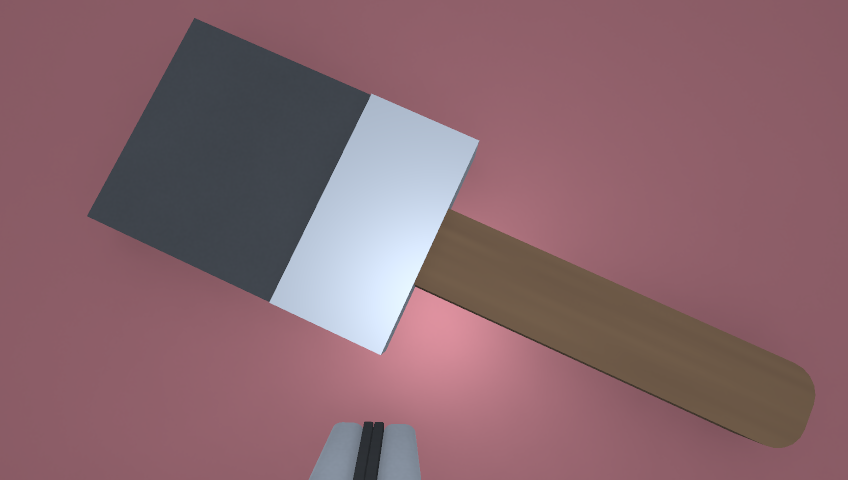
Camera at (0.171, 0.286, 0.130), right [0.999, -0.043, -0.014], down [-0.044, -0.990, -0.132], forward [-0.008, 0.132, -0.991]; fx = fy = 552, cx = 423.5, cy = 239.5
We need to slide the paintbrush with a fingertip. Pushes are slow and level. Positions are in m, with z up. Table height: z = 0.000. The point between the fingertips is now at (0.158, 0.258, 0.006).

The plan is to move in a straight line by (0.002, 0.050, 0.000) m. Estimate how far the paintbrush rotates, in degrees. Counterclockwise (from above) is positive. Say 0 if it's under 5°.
-11

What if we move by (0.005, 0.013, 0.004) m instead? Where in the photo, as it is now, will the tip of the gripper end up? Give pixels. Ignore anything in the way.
(394, 386)
